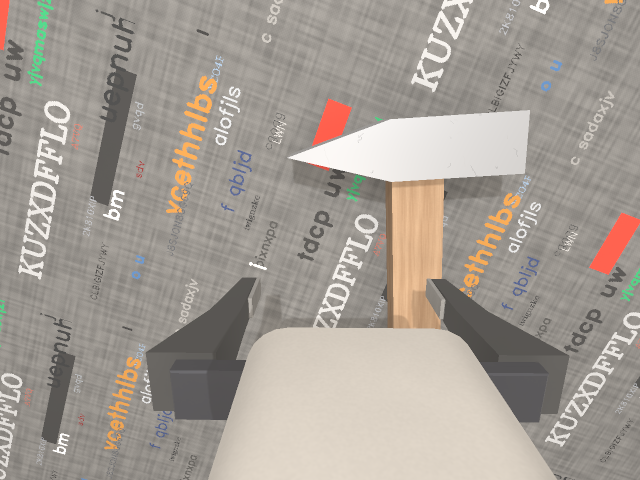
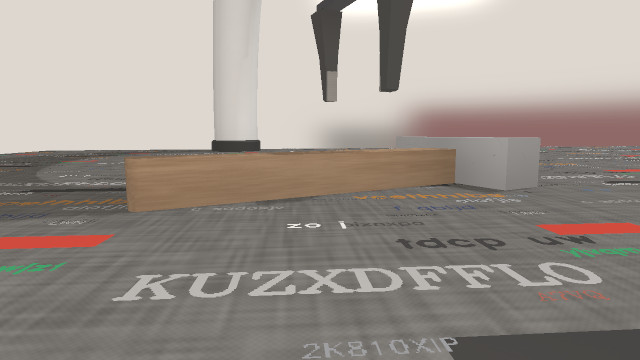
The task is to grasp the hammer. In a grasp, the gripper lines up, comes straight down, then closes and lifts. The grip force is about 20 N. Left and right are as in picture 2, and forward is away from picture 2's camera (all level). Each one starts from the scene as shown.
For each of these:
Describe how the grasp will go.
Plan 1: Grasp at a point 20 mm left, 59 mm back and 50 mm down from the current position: It swings in the fingers, since they grip too far from its center of mass.
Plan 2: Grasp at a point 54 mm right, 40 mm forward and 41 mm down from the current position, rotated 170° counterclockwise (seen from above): A finger hits the hammer on the way in.
